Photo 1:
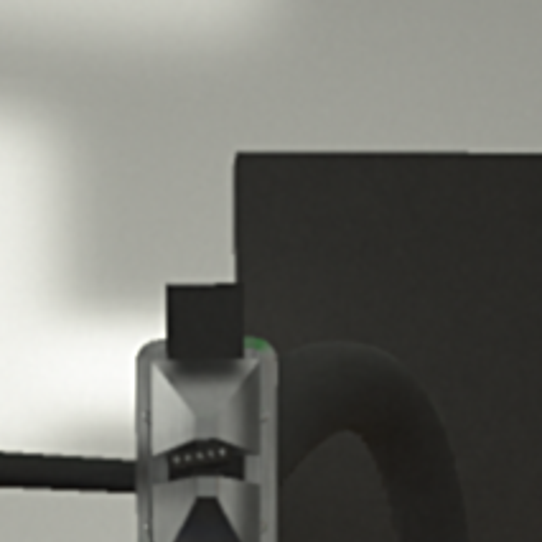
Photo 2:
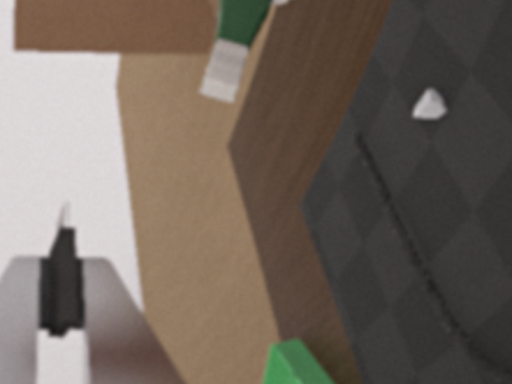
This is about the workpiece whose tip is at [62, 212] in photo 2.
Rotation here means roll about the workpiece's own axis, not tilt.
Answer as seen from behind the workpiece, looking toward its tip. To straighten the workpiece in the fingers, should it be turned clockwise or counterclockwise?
counterclockwise
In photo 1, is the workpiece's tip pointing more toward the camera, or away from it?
toward
